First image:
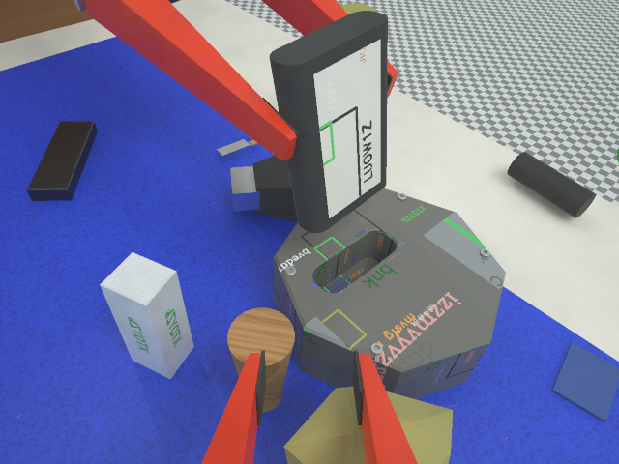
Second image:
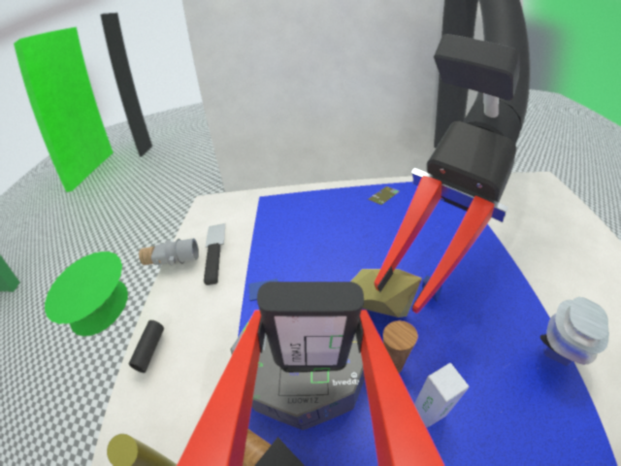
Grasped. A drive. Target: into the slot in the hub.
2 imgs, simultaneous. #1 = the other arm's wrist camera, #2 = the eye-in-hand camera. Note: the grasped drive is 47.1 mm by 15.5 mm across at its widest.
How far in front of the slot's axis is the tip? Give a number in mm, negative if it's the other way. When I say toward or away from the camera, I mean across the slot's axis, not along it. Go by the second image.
11.9
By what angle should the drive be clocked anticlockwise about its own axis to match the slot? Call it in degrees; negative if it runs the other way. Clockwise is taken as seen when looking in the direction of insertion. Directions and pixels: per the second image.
0
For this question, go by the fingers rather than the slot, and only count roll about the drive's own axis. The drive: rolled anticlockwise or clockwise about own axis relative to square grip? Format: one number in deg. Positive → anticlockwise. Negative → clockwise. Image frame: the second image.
0
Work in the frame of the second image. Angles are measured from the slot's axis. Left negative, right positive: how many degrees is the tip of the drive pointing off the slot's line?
-4°
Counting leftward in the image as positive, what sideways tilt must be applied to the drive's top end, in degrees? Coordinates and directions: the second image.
4°
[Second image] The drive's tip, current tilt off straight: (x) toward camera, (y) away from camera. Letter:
y
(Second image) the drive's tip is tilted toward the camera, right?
no
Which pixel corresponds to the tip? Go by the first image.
(343, 200)
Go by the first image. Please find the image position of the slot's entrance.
(355, 258)
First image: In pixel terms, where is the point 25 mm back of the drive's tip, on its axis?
(339, 153)
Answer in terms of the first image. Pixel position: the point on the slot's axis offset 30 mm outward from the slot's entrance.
(364, 213)
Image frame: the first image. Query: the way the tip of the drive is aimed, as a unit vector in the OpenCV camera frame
[0.11, 0.71, 0.69]
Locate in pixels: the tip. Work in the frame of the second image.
(310, 356)
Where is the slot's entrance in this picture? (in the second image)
(313, 361)
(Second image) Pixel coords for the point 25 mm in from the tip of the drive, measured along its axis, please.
(310, 340)
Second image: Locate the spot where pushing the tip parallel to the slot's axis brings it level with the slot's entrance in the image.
(314, 375)
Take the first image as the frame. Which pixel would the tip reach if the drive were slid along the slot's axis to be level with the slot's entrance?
(336, 245)
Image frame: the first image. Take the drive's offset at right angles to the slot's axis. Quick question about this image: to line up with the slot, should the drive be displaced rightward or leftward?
It should be displaced rightward.
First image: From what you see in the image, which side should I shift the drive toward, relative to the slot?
The right
